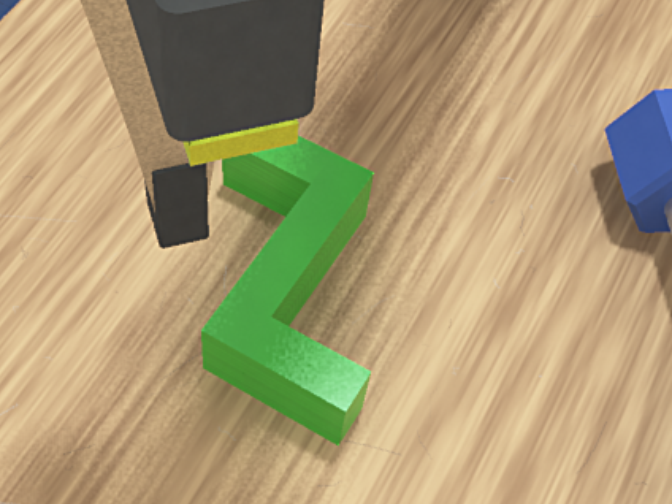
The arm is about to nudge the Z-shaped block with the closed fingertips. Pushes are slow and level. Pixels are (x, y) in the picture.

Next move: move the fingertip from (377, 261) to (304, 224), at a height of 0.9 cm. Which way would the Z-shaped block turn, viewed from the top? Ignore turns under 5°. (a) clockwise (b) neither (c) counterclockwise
c

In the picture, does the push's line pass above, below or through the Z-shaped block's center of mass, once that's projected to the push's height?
Above it

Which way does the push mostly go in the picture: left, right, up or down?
left
